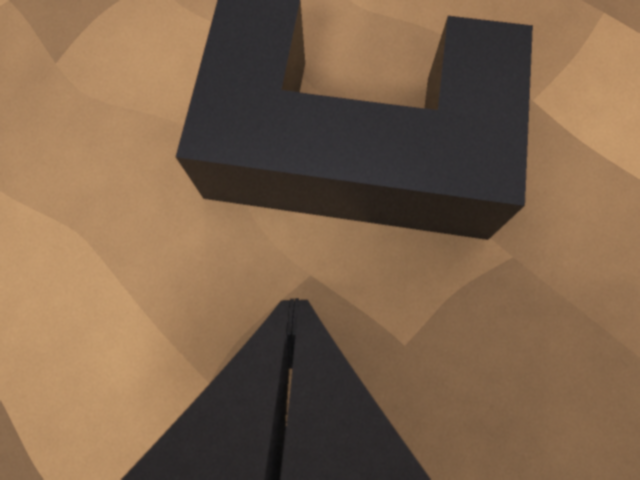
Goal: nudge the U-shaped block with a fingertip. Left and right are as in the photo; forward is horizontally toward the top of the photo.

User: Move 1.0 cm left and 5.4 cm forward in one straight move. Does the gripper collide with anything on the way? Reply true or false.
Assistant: true

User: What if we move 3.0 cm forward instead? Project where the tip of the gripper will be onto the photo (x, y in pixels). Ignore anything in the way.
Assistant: (296, 223)

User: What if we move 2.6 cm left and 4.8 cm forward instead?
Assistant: (221, 173)

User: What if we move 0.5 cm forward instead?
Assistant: (295, 299)

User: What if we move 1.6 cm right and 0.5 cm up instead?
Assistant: (349, 312)
